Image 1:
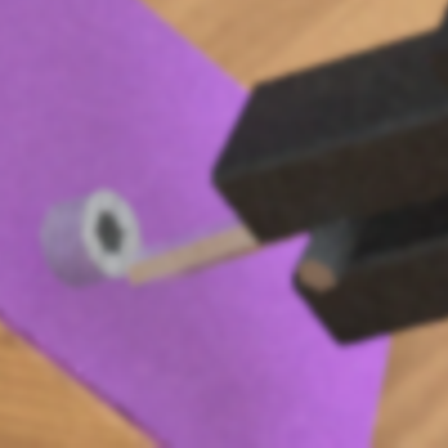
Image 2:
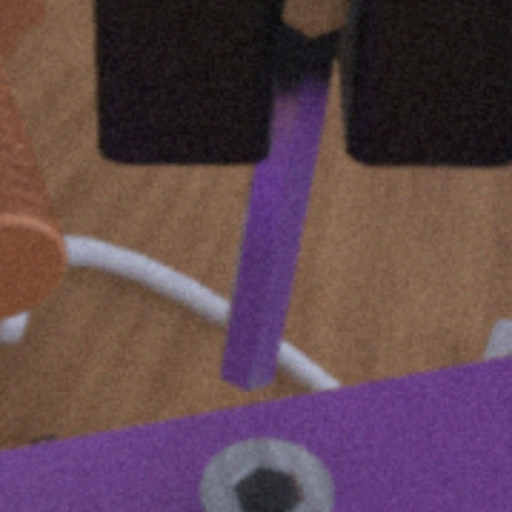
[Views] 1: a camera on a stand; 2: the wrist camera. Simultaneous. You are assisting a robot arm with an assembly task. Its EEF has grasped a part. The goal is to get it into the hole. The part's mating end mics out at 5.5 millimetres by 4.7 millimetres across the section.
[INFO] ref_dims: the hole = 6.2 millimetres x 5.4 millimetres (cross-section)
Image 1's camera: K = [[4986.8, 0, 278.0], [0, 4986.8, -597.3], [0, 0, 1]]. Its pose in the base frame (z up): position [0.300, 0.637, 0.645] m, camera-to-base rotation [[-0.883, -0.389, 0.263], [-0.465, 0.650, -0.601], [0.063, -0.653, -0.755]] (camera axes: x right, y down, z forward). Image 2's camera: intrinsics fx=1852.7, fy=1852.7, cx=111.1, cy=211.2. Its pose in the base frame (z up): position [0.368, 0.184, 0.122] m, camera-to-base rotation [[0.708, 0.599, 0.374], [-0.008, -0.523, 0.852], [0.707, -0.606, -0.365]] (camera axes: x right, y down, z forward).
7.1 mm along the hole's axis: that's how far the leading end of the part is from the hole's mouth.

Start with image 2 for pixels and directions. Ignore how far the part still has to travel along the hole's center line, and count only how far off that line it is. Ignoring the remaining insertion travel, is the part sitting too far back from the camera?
Yes.
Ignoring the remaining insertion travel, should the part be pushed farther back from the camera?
No.
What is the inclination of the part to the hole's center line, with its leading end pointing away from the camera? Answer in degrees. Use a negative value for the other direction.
-4
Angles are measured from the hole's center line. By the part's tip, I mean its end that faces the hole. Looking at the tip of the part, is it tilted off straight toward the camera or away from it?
Toward
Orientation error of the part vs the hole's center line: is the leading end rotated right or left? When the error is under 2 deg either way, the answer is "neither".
left
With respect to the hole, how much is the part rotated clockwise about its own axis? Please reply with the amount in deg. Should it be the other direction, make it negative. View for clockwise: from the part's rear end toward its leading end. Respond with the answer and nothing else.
14
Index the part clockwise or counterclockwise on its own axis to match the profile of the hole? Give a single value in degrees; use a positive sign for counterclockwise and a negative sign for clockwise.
14
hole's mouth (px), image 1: (111, 233)
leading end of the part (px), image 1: (138, 272)
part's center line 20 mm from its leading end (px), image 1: (241, 235)
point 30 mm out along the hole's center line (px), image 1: (280, 184)
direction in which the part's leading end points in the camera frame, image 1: [-0.69, 0.35, 0.63]
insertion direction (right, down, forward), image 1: [-0.77, 0.31, 0.56]
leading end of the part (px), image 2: (246, 372)
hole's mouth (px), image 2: (267, 490)
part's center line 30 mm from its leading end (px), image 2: (292, 109)
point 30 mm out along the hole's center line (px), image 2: (282, 256)
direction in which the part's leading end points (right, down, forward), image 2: [-0.08, 0.75, 0.66]
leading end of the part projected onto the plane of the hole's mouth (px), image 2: (243, 422)
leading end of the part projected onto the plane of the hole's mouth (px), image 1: (99, 283)
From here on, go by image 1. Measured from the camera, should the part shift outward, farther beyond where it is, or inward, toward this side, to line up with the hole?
Outward
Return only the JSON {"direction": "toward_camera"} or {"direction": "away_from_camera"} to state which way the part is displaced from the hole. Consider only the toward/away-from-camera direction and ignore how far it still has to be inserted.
{"direction": "toward_camera"}
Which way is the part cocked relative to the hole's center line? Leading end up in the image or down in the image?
down
